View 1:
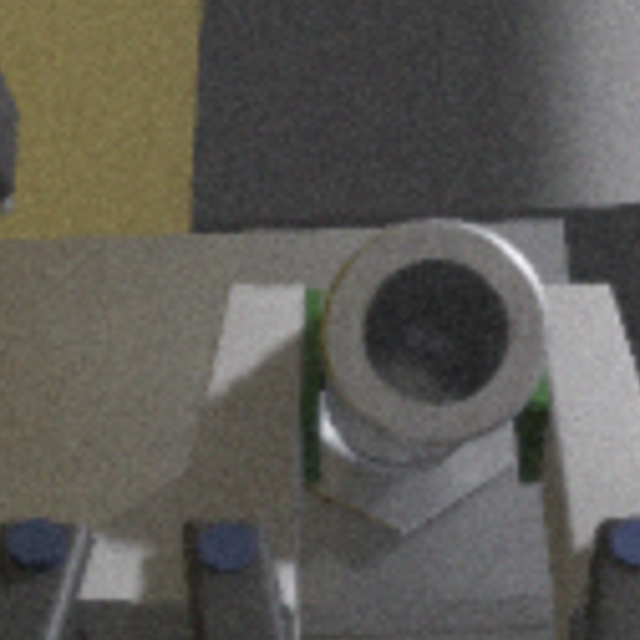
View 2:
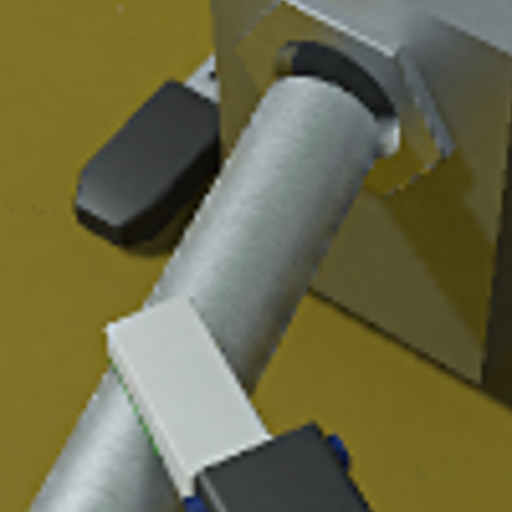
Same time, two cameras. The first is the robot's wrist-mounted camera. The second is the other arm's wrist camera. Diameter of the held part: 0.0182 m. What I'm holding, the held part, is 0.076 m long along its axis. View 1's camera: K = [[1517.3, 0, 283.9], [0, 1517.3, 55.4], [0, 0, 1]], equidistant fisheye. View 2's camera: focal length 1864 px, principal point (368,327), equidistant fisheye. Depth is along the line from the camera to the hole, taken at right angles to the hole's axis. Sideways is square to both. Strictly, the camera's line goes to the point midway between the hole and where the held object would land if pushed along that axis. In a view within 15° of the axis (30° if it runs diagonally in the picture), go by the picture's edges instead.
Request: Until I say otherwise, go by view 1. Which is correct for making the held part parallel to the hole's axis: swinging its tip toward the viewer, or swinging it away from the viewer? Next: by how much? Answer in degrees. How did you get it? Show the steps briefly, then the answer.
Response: If it were straight, the held part would be seen about 16° from end-on
It's seen about 4° from end-on
Its back end leans 16 - 4 = 12° toward the viewer, so its tip points away from the viewer
=> toward, 12 degrees
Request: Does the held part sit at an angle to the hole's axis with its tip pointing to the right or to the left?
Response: left
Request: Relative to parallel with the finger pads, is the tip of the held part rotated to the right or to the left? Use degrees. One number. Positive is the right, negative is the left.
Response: 0
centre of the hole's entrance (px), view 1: (395,394)
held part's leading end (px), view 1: (397,391)
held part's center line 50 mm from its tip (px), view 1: (418,359)
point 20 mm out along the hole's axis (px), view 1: (400,349)
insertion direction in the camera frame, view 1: [0.04, 0.47, 0.88]
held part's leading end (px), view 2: (323,122)
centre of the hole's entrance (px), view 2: (336,100)
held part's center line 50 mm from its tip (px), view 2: (171,400)
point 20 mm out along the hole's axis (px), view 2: (253,191)
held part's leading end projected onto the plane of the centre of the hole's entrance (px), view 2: (340,102)
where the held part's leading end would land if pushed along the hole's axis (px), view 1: (396,400)
